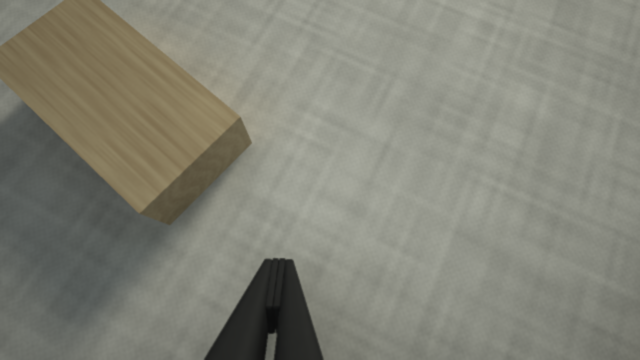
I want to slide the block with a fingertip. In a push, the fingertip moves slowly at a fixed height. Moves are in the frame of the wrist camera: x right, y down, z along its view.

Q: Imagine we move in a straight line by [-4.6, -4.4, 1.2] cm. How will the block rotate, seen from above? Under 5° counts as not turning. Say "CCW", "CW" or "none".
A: none

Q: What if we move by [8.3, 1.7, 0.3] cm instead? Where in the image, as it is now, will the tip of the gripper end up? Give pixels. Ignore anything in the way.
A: [548, 324]

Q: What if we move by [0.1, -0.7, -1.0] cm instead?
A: [279, 257]
